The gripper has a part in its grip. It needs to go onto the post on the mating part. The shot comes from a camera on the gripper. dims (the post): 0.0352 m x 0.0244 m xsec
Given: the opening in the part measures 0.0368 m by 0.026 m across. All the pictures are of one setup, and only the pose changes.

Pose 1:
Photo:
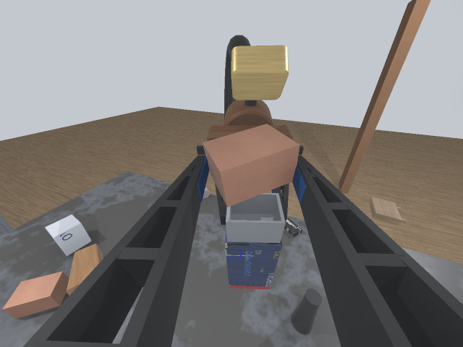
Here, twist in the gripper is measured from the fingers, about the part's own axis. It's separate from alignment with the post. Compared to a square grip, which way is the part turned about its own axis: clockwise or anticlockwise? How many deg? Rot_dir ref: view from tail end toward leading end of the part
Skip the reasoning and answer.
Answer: anticlockwise, 25°
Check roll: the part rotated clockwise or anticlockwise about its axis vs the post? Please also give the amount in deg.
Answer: anticlockwise, 25°
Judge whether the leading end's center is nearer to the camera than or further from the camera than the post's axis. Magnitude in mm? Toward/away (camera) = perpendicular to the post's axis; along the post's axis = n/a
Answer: further, 4.7 mm
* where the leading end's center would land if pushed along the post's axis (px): (248, 200)

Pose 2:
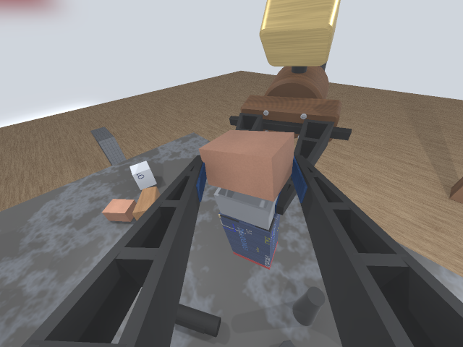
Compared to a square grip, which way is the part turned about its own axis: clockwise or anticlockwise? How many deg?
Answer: clockwise, 31°
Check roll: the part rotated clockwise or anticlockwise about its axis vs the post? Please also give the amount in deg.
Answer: clockwise, 5°
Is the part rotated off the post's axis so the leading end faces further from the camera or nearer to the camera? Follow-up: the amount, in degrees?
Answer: nearer, 16°
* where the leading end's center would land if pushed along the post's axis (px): (251, 186)

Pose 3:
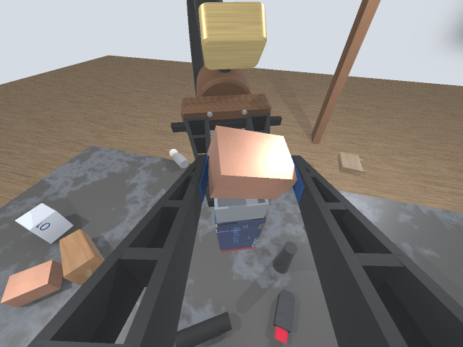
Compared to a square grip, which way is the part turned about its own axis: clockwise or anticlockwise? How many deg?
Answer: anticlockwise, 9°
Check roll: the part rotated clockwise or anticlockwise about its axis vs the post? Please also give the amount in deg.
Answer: anticlockwise, 1°
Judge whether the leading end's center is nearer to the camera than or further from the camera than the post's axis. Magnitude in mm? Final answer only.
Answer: further, 0.4 mm
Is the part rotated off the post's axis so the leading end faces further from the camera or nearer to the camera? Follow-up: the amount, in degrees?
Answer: further, 1°
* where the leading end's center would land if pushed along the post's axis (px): (240, 190)

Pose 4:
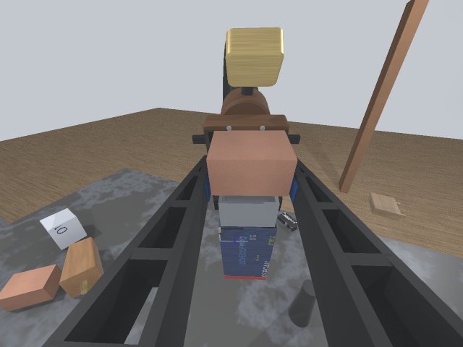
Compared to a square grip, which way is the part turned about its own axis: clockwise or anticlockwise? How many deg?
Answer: 0°
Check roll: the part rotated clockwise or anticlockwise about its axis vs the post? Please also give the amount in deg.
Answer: 0°
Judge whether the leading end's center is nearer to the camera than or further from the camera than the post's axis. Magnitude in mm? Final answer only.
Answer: 0.0 mm
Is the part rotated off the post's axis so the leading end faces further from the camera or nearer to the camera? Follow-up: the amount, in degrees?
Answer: 0°
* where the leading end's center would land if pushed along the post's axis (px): (248, 188)

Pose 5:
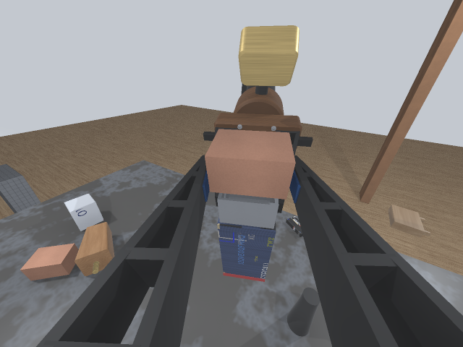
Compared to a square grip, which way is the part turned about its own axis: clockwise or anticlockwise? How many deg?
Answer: clockwise, 7°
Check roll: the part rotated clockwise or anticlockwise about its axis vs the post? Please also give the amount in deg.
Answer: 0°
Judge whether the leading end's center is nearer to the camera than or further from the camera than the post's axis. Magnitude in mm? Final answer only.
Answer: nearer, 0.1 mm
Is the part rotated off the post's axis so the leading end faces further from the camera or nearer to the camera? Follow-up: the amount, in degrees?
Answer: 0°
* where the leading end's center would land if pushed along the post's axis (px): (248, 187)

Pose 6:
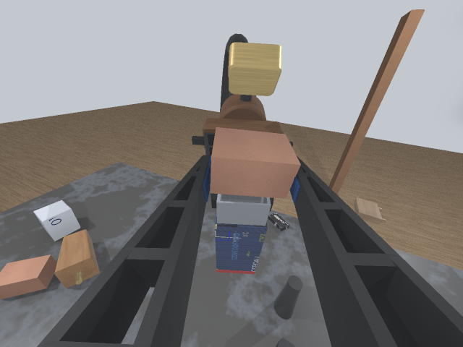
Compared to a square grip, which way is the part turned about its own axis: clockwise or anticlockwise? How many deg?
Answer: anticlockwise, 2°
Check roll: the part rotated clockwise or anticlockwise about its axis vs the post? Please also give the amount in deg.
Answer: anticlockwise, 3°
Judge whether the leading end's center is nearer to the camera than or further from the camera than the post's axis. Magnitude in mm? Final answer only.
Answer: nearer, 7.8 mm
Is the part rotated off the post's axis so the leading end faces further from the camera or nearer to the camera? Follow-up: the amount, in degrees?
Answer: 0°
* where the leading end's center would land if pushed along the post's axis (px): (244, 199)

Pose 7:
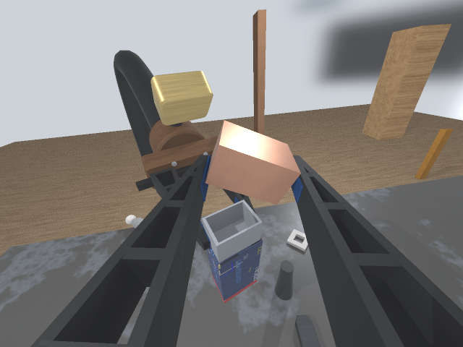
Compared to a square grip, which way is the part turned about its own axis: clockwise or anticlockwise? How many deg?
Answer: 0°
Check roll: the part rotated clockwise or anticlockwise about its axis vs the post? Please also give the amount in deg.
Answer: clockwise, 32°
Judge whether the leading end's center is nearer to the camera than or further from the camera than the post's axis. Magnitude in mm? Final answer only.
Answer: further, 4.3 mm
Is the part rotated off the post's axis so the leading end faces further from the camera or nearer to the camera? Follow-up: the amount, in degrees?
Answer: nearer, 2°
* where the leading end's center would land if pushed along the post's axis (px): (241, 215)

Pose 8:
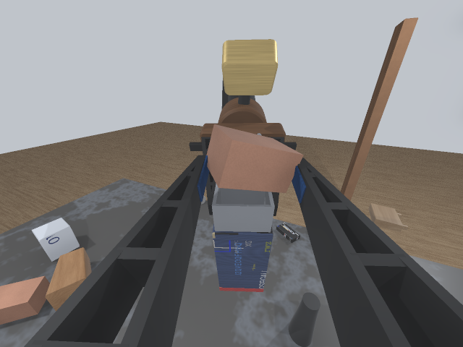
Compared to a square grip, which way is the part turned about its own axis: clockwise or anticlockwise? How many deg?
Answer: anticlockwise, 23°
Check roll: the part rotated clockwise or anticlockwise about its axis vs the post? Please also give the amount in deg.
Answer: anticlockwise, 22°
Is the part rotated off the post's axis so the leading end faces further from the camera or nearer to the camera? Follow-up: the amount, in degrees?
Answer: nearer, 13°
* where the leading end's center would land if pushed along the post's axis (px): (243, 192)
